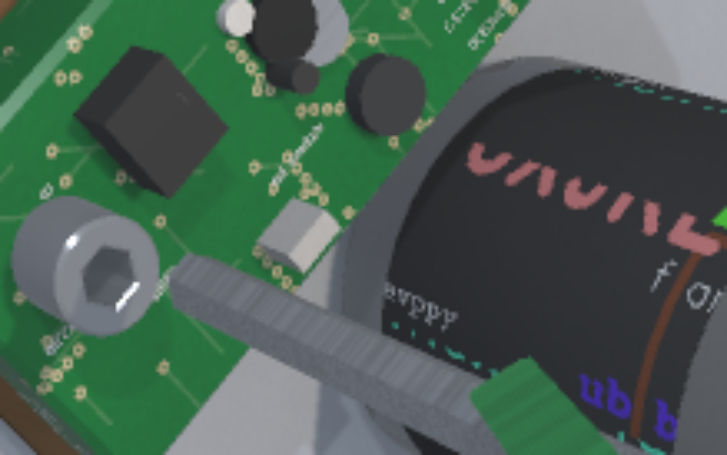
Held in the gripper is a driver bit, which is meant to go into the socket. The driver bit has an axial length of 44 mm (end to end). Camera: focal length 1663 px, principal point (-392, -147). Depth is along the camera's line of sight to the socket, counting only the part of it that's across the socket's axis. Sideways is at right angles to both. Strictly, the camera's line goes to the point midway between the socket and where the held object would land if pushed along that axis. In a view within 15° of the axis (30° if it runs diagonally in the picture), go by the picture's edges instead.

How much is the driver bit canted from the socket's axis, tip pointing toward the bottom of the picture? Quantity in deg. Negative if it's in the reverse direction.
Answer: 0

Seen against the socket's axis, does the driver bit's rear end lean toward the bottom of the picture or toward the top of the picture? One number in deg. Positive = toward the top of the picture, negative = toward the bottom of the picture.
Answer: 0

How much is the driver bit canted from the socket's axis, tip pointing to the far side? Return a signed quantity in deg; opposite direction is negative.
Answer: 0

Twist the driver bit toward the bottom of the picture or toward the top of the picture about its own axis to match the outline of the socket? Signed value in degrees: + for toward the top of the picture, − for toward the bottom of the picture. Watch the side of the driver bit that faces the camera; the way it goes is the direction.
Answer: -1
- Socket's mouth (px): (110, 277)
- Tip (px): (191, 281)
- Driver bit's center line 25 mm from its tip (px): (423, 392)
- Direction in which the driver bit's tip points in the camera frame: [-0.30, -0.06, 0.95]
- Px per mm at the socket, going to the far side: 9.7
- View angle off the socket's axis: 38 degrees
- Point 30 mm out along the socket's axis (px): (359, 405)
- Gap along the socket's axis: 9.7 mm
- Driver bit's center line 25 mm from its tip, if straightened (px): (423, 392)
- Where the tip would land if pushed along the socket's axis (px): (121, 248)
